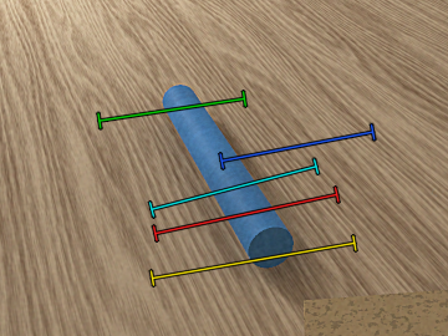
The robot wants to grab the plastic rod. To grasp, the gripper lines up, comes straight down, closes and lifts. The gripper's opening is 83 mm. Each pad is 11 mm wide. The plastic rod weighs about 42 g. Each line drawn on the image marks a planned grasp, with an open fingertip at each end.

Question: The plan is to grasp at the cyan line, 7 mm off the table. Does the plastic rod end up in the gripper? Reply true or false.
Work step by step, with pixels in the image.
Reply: Open fingertips: (151, 209) and (316, 166)
Way in: clear.
The fingers overlap it by 13 mm from their tips.
Width at the pads: 19 mm
Once gripped, the pads press on it about 5° from head-on.
Weight: about 42 g
Center of mass: (217, 161), 24 mm horizontally from the middle of where it's gripped
The pads can hold that.
Answer: true
